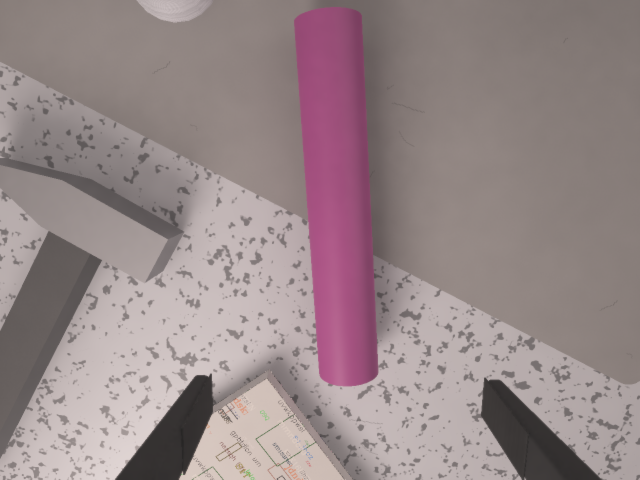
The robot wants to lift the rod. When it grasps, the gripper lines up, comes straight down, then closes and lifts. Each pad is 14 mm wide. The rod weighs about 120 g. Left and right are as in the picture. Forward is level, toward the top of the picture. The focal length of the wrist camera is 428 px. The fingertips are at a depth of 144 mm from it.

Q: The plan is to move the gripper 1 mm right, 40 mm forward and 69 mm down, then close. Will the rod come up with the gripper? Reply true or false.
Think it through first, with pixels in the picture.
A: Open fingertips: [247, 241] and [437, 243]
Their height above the table: 27 mm
Way in: clear.
The fingers overlap it by 5 mm from their tips.
They meet a corner or a slope.
That's too steep for friction to hold.
Answer: false

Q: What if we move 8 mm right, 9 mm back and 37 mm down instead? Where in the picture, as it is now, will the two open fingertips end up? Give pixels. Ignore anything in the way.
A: [253, 367] and [466, 370]

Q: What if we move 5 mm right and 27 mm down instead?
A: [242, 357] and [469, 360]

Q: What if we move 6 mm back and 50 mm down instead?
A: [240, 347] and [440, 350]

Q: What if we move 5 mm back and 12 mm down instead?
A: [221, 389] and [468, 392]

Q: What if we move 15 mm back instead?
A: [214, 433] and [479, 437]

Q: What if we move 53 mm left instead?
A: [55, 392] and [324, 396]

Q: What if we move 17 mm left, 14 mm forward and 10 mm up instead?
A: [148, 366] and [443, 371]
